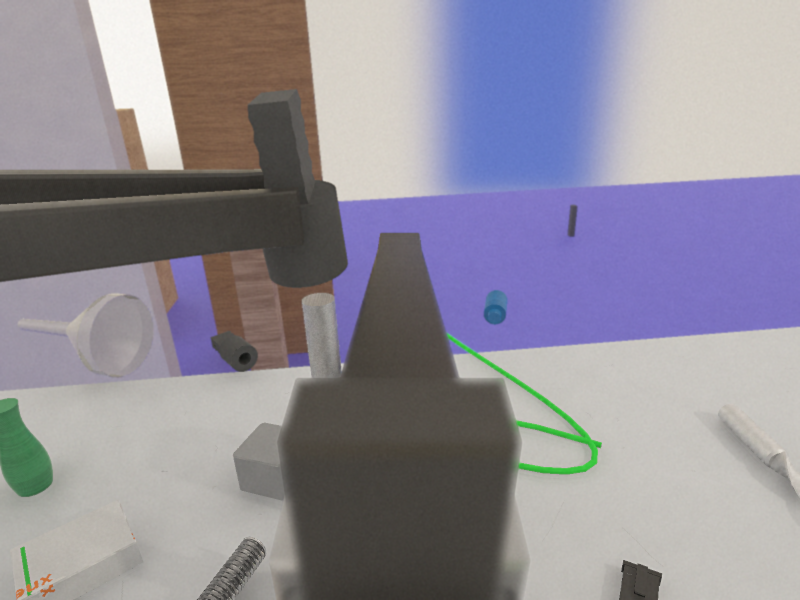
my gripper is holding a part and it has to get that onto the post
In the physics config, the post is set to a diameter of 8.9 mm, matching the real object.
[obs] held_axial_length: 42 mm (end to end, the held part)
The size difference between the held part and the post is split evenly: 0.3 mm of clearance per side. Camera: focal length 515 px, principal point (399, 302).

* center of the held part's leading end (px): (309, 268)
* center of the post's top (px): (318, 299)
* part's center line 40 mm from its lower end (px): (275, 106)
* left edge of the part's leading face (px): (269, 275)
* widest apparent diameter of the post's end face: 33 px
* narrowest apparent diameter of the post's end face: 13 px
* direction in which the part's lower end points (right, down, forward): [0.09, 0.85, 0.52]
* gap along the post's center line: 10.1 mm
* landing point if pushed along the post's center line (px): (313, 304)
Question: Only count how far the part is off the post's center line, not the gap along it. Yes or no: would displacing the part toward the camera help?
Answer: No
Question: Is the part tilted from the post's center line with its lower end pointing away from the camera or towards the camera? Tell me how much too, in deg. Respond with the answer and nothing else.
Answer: away, 6 degrees
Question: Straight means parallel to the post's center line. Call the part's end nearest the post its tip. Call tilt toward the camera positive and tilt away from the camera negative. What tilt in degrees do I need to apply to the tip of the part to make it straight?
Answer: +6°
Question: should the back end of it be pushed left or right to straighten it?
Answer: right
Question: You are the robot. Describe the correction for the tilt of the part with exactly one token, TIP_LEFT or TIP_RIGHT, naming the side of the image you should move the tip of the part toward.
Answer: TIP_LEFT
